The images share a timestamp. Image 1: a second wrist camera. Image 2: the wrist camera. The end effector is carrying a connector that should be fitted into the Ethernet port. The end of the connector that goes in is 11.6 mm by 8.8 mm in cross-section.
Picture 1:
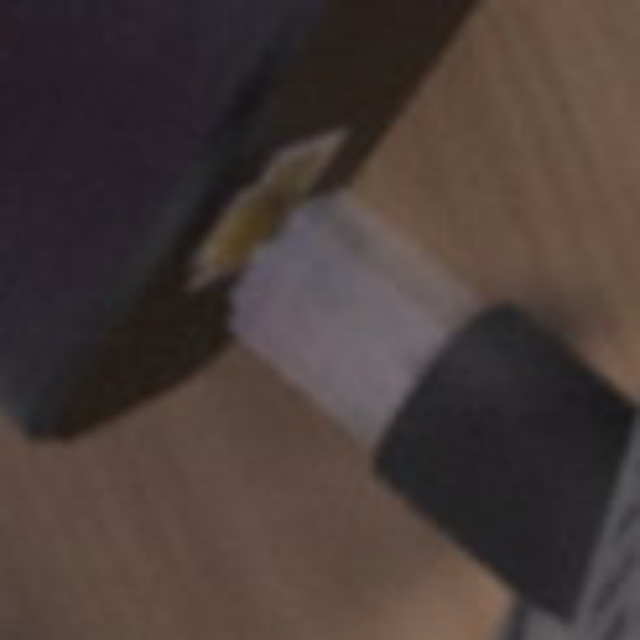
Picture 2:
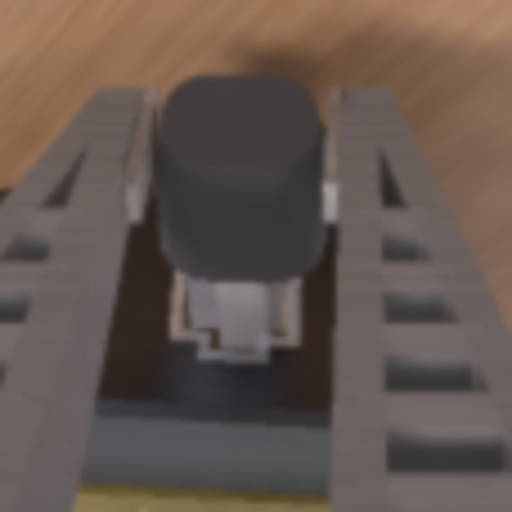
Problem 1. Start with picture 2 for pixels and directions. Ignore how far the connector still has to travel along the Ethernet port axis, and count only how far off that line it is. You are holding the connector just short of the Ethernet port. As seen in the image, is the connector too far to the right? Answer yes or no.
Yes
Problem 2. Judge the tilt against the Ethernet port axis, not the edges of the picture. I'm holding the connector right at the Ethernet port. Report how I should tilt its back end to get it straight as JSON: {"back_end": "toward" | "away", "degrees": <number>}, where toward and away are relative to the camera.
{"back_end": "away", "degrees": 2}
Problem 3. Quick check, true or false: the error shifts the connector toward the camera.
True
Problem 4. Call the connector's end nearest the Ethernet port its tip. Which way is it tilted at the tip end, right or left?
right
